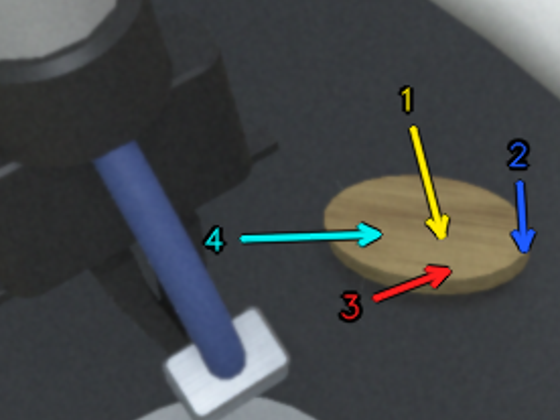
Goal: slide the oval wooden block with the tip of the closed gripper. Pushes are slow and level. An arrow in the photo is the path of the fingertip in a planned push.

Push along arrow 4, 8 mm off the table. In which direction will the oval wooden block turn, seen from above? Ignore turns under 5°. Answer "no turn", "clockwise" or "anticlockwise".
no turn
